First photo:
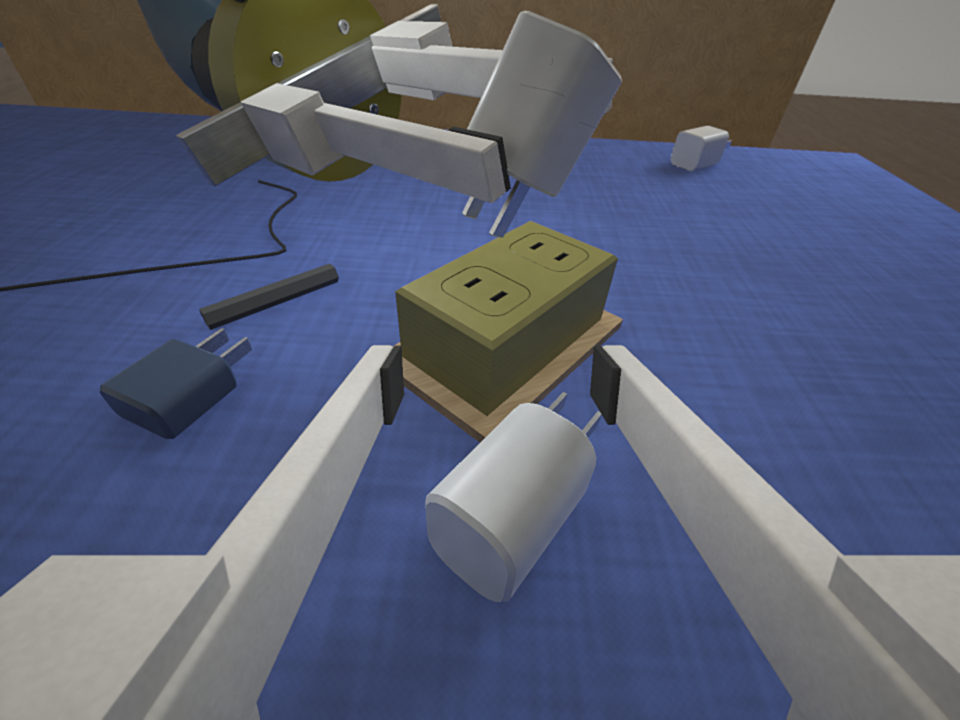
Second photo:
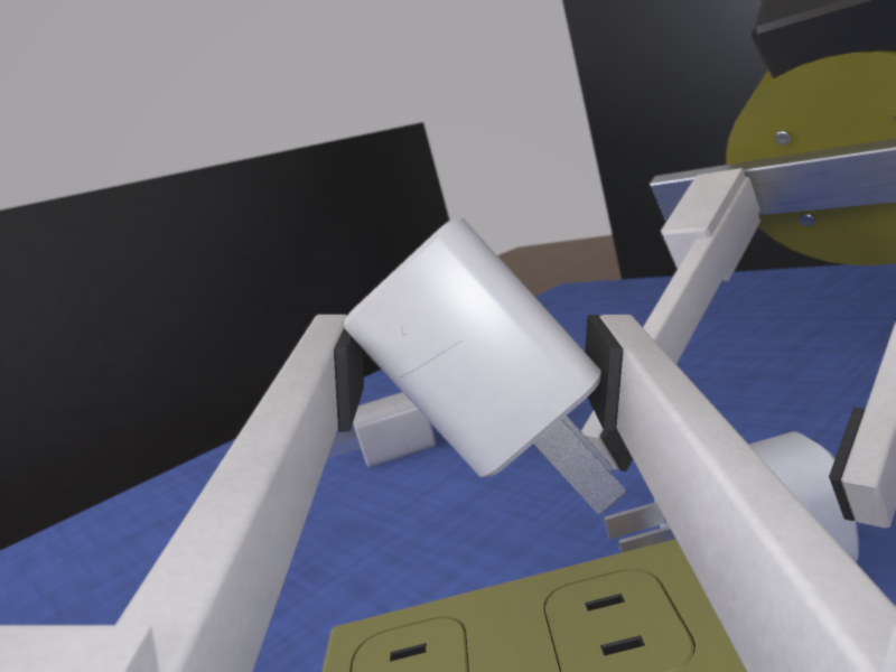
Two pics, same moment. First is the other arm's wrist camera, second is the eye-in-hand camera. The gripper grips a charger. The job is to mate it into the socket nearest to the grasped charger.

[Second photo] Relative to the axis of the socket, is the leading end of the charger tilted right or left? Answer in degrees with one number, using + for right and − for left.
28.1
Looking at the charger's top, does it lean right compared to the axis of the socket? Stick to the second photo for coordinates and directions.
No
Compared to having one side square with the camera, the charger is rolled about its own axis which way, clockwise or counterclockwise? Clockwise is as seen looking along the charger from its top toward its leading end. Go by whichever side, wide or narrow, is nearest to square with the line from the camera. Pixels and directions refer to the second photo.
Clockwise
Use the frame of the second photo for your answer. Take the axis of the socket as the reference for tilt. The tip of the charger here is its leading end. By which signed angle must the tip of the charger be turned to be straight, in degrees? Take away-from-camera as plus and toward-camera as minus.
+6.9°
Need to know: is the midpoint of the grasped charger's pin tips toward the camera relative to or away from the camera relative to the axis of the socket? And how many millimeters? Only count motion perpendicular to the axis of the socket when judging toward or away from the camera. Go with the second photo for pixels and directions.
1.4 mm away
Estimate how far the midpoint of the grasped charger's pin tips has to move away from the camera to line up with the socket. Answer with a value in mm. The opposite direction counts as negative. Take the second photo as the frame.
-1.4
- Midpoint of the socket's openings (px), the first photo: (485, 289)
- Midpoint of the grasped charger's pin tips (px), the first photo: (482, 226)
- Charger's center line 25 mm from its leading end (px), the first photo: (520, 150)
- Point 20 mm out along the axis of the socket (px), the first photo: (488, 239)
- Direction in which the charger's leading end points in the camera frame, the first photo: [-0.46, 0.79, 0.41]
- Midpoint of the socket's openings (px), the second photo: (613, 622)
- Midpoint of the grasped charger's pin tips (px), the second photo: (606, 490)
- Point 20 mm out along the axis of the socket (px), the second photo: (590, 531)
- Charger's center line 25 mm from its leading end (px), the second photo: (515, 389)
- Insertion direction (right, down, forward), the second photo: [0.26, 0.94, 0.23]
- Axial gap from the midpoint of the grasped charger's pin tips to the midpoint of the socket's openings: 26.8 mm
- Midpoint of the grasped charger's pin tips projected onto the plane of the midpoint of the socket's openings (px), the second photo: (636, 613)
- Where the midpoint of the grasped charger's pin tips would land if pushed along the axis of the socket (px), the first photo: (478, 295)
